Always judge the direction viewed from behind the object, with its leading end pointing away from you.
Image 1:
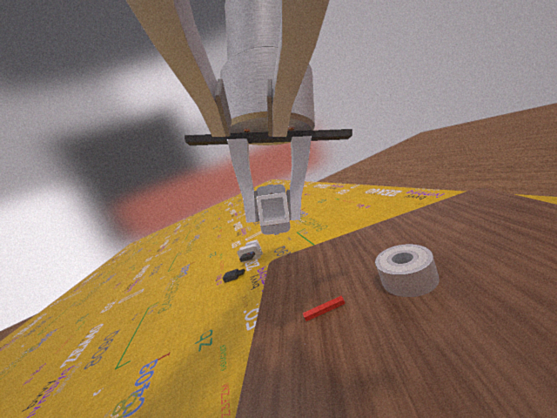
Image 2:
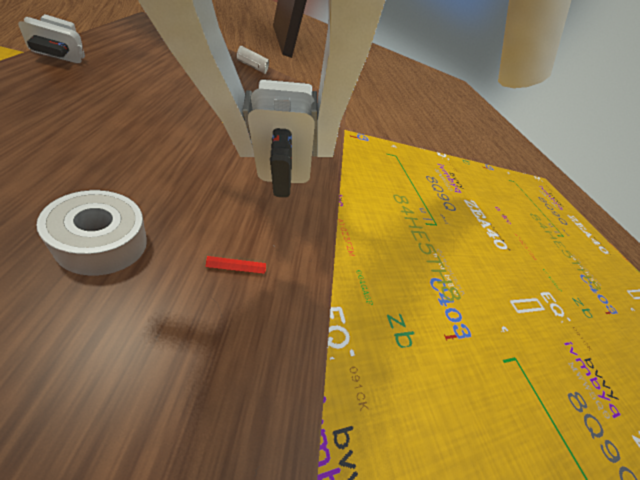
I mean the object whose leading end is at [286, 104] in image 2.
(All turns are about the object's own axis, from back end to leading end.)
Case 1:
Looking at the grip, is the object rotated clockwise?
Yes
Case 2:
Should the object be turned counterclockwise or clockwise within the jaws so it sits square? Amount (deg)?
Counterclockwise, 5°
